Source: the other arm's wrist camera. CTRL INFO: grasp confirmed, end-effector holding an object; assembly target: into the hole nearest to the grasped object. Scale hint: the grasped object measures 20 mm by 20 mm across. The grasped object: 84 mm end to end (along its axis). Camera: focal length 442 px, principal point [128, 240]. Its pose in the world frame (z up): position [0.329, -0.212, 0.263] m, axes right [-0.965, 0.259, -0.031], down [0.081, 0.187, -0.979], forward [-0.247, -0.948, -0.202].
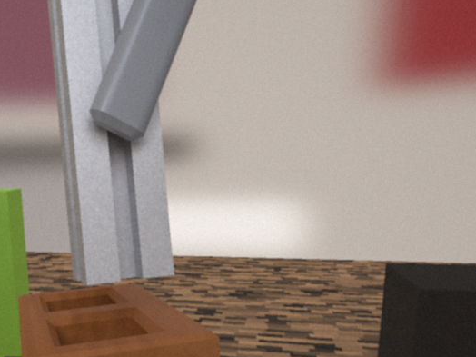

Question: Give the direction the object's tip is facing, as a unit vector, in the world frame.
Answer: [-0.01, 0.21, -0.98]
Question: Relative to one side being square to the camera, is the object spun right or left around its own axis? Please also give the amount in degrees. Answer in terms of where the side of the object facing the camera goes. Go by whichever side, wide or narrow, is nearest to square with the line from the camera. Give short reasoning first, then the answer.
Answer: Across its tip, its midline runs from [79, 281] to [159, 272]
Square to the camera, that would run from [79, 281] to [161, 273]
So it's rolled about 14° right
Answer: Right, 14°
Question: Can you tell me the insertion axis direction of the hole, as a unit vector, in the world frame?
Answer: [0.00, 0.11, -0.99]
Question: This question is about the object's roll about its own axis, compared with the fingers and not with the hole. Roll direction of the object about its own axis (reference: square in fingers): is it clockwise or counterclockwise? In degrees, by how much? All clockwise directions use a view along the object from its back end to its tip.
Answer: Clockwise, 5°
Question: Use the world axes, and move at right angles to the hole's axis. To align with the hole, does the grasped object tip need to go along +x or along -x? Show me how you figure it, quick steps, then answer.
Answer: Move right ≈ -5.6 mm, along [-0.98, 0.20, 0.02]
Move to the far side ≈ -0.4 mm, along [-0.20, -0.97, -0.11]
x: -5.6 × -0.98 + -0.4 × -0.2 = 5.6 mm
Answer: +x
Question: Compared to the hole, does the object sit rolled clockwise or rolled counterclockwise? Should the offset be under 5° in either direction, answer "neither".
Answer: neither
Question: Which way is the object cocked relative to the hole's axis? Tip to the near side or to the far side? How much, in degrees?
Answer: Near side, 5°
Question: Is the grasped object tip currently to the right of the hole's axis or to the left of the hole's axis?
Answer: Right
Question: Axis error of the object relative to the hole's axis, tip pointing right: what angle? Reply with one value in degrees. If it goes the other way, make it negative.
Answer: 1
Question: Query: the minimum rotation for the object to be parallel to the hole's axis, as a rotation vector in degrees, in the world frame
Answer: [-5, 0, 0]
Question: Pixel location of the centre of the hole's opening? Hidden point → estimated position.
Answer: [100, 324]
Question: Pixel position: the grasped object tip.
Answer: [120, 277]
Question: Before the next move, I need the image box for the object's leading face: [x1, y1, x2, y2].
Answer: [73, 270, 174, 285]
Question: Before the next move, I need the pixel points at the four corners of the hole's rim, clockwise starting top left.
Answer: [53, 319], [130, 309], [154, 330], [62, 343]
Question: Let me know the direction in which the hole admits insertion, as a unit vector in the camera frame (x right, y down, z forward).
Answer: [0.06, 0.99, 0.09]
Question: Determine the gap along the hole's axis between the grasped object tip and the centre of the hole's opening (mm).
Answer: 11.1 mm
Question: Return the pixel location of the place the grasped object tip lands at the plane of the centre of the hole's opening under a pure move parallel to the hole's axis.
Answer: [123, 322]
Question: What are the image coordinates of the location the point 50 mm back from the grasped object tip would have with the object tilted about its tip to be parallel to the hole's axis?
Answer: [107, 63]
